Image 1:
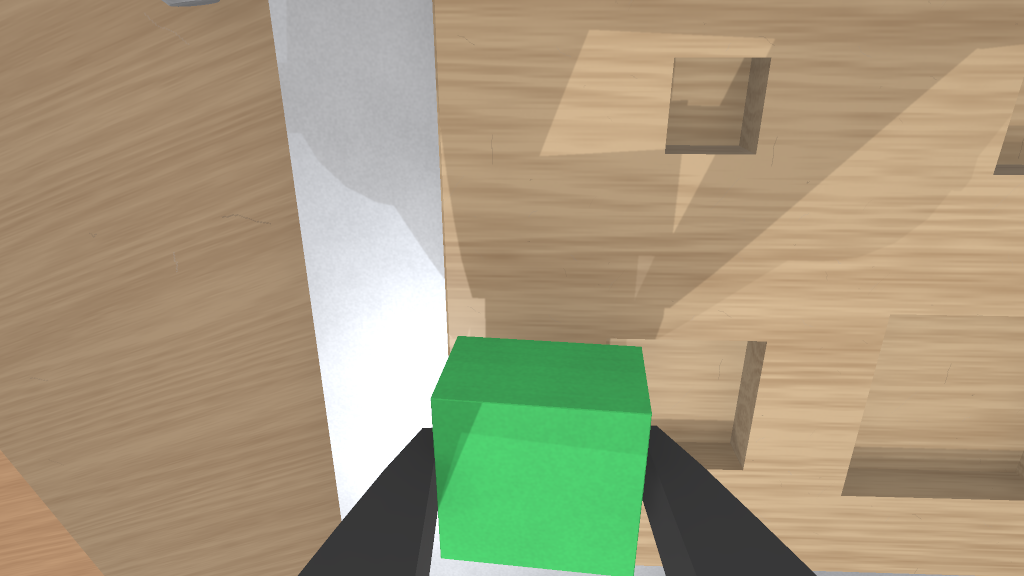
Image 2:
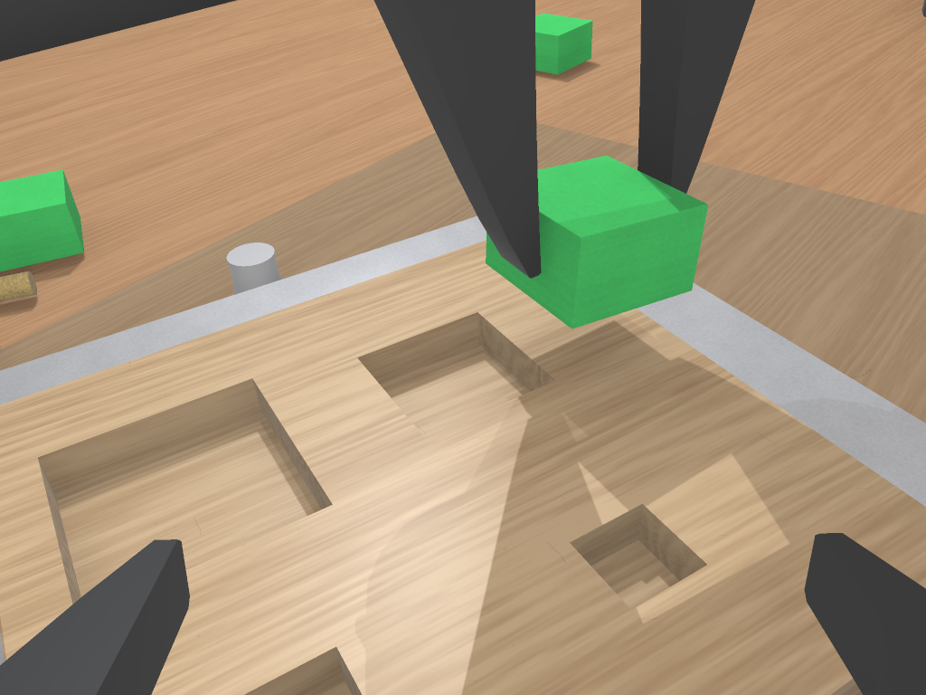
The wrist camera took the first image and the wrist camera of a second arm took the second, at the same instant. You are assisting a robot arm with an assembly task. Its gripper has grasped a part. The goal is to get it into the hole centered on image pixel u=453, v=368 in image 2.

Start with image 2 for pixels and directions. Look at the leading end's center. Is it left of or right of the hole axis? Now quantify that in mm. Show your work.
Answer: Leading end at (586, 277), hole at (453, 368)
Gap along the axis ≈ 20.5 mm
Pushed straight in, it lands at (583, 346)
Its miss has a component of 129.7 px right
Scale that way ≈ 3.98 px/mm
Offset = 129.7 / 3.98 = 32.6 mm
Final answer: Right, 32.6 mm
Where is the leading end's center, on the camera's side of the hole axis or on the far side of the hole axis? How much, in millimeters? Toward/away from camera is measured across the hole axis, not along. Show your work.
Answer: Image 2: leading end at (586, 277), hole at (453, 368)
Image 1: leading end at (546, 417), hole at (677, 407)
Let g be the gap along the axis, d the offset away from image 2's camera, and s the offset to the right in image 2
s ≈ 32.6 mm
In image 2 it looks 19.5 mm out along the axis: 0.79 g + 0.61 d - 0.06 s = 19.5
In image 1 it looks -25.1 mm across the axis (right is positive): -0.84 d - 0.55 s = -25.1
Solving: g = 20.6 mm, d = 8.5 mm
Final answer: Far side, 8.5 mm
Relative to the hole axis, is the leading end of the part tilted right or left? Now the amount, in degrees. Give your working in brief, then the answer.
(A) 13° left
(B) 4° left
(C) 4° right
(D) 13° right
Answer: Leading end at (586, 277)
20 mm back along its center line: (594, 199)
If it were straight, that would be at (589, 201)
The difference has a component of 5.8 px right
At about 4.46 px/mm, that's 5.8 / 4.46 = 1.3 mm
Its tail end leans asin(1.3 / 20) = 4° that way, so its leading end points left
Final answer: B
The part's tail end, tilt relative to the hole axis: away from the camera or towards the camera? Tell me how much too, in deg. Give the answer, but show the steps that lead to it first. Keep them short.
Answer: If it were straight, the part would be seen about 59° from end-on
It's seen about 62° from end-on
Its tail end leans 62 - 59 = 3° away from the camera, so its leading end points towards the camera
Final answer: Away, 3°
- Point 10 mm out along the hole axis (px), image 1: (687, 432)
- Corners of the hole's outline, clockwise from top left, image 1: (606, 338), (767, 341), (743, 470), (597, 466)
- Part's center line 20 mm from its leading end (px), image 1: (537, 485)
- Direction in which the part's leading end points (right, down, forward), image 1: [0.12, -0.40, 0.91]
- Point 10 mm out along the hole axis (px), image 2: (451, 336)
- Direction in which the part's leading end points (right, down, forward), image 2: [-0.02, 0.84, 0.54]
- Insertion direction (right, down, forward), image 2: [0.05, 0.81, 0.59]
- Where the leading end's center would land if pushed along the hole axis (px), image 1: (544, 365)
